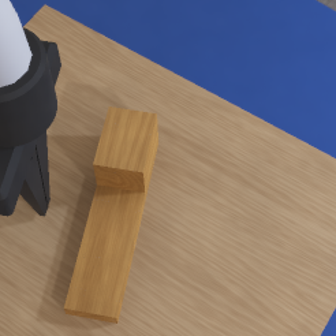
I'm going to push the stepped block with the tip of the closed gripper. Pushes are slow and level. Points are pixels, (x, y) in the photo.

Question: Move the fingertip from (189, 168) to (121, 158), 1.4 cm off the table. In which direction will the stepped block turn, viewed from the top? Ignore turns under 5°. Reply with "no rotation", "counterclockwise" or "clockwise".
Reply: counterclockwise
